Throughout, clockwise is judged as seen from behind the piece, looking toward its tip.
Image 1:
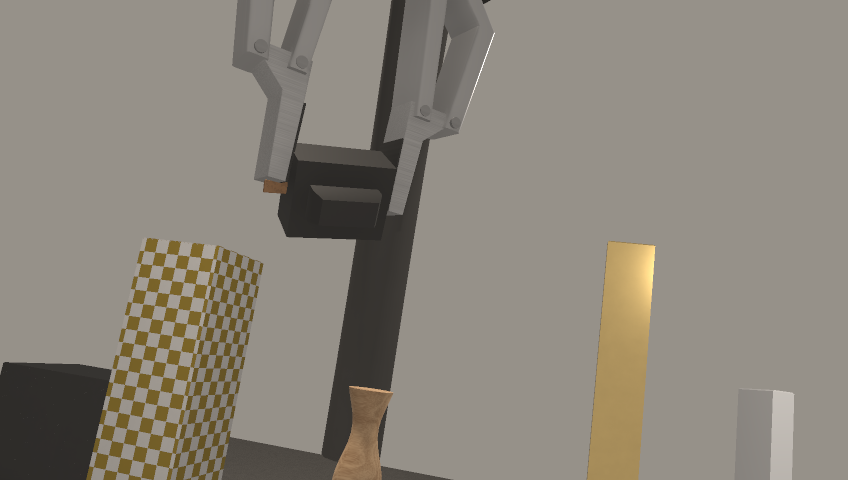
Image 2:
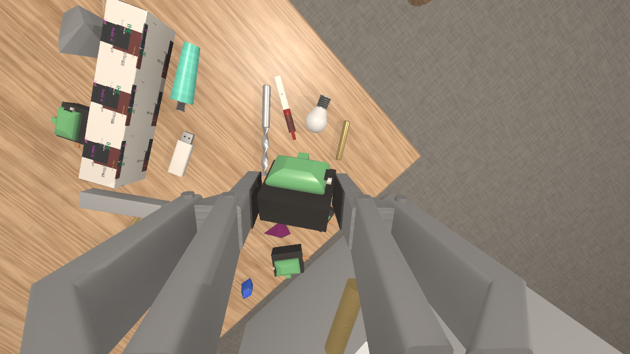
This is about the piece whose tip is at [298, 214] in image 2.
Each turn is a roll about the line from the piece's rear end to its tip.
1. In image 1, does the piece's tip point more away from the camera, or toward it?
toward
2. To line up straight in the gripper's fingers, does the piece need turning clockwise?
no
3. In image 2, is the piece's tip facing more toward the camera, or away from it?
away
